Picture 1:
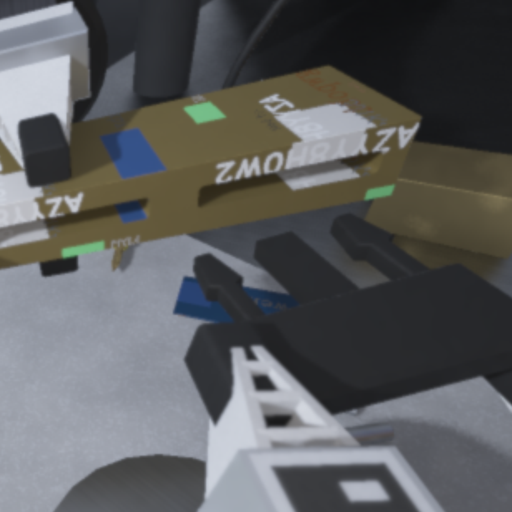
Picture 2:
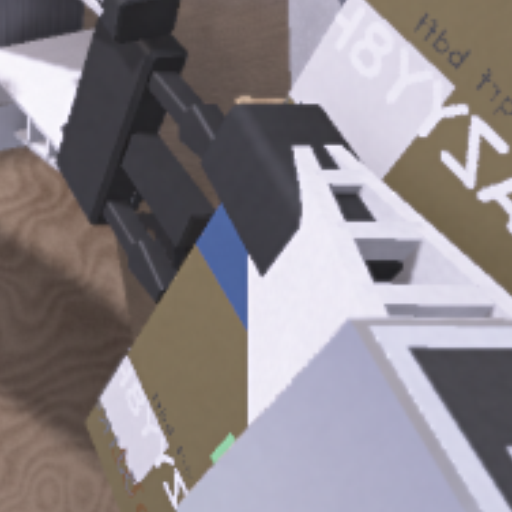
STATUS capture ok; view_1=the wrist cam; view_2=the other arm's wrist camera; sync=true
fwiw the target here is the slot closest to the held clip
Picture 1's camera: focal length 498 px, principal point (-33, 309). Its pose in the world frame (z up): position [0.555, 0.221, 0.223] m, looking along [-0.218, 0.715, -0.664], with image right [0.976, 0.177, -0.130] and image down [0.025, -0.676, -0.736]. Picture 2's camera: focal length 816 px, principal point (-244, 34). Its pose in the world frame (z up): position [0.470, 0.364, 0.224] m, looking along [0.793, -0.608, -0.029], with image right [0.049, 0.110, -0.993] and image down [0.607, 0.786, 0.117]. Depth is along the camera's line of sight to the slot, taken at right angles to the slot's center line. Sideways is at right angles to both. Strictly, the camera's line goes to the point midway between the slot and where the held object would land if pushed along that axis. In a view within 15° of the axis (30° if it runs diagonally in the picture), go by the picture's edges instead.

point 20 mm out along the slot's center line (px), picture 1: (339, 229)
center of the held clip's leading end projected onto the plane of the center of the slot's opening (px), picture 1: (243, 210)
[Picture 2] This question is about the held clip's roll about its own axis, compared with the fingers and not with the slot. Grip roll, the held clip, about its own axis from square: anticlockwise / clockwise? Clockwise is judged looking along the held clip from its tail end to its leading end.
anticlockwise
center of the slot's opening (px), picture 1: (287, 180)
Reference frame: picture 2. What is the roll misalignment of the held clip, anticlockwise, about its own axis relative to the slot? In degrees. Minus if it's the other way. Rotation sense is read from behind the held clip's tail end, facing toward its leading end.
1
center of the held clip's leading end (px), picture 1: (270, 243)
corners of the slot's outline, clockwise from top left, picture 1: (199, 186), (386, 148), (377, 173), (197, 208)
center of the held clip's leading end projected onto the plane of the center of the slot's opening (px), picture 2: (244, 310)
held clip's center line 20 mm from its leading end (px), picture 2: (139, 149)
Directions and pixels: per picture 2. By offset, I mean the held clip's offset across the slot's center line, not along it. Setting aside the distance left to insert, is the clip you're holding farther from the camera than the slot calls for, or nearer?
Nearer
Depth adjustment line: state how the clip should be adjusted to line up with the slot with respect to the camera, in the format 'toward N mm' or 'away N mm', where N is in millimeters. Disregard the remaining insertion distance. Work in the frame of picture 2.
away 3.8 mm
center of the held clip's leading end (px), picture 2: (199, 233)
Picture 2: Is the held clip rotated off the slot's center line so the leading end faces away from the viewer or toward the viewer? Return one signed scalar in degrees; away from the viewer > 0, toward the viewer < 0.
-6
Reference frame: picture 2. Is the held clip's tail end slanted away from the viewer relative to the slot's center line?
yes
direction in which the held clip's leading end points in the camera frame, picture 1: [-0.15, -0.65, 0.74]
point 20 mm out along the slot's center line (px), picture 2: (128, 234)
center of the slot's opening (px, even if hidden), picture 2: (185, 343)
